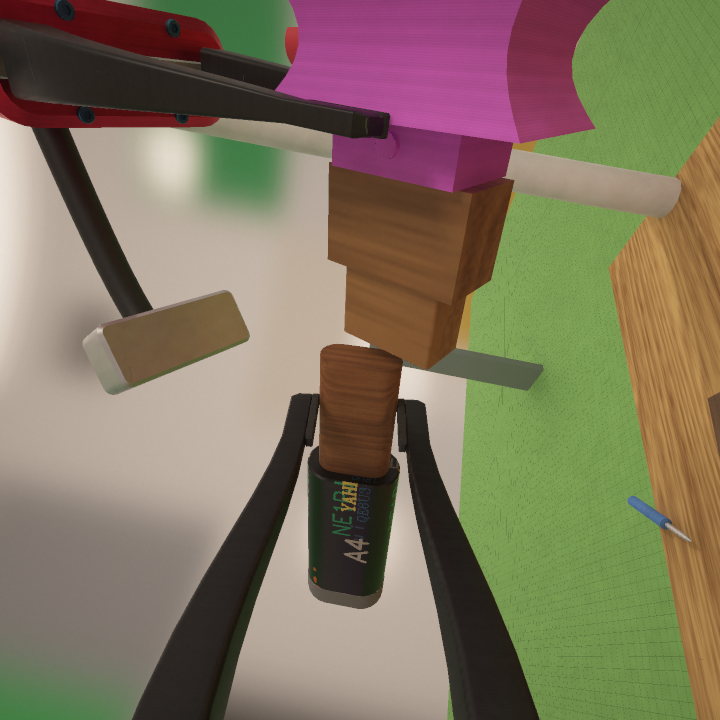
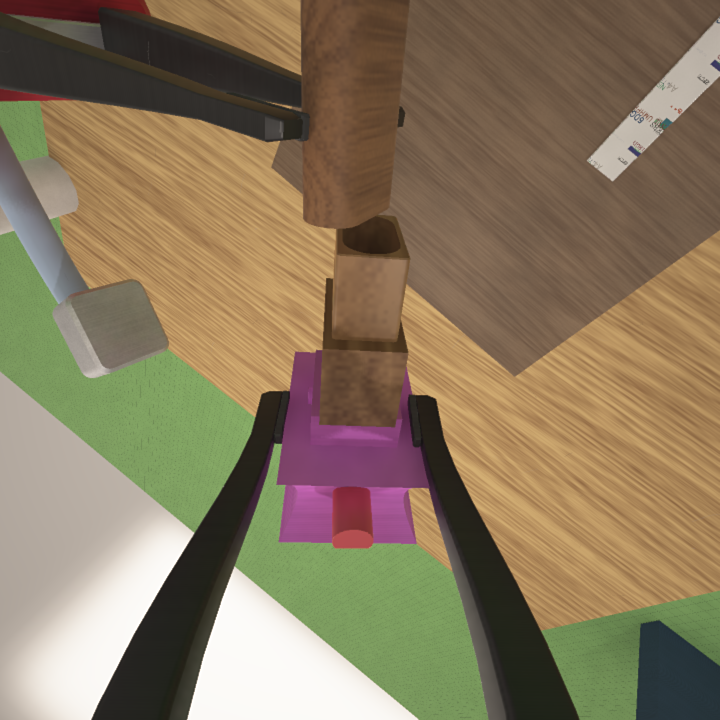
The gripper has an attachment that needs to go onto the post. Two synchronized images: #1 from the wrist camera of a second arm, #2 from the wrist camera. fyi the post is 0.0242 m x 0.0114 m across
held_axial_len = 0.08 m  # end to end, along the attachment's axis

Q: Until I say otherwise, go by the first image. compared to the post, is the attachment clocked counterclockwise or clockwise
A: clockwise

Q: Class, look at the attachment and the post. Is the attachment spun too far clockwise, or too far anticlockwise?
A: clockwise

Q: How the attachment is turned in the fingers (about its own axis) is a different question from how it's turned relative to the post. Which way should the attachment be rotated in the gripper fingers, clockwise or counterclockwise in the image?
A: Counterclockwise

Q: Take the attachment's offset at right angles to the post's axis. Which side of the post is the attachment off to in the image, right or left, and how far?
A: Right, 10 mm

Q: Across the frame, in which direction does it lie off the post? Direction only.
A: right
